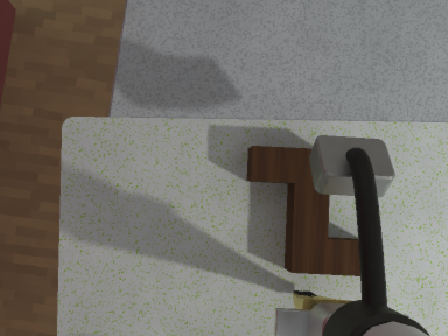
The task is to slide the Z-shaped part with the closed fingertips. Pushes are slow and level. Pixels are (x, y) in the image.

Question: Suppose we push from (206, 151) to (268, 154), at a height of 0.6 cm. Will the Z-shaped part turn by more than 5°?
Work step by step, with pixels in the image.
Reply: In the image, it goes mostly right.
The center of mass is at (307, 210).
The push's line passes above the center of mass.
Pushing right, above the center of mass, turns it clockwise.
Answer: Yes.
